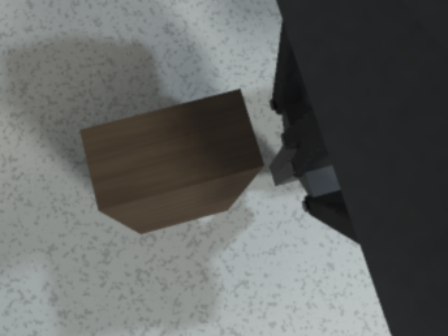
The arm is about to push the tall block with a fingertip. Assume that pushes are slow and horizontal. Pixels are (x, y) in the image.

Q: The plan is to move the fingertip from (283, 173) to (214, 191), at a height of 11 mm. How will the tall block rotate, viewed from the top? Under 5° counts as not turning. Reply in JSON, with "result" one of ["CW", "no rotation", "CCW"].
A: {"result": "no rotation"}
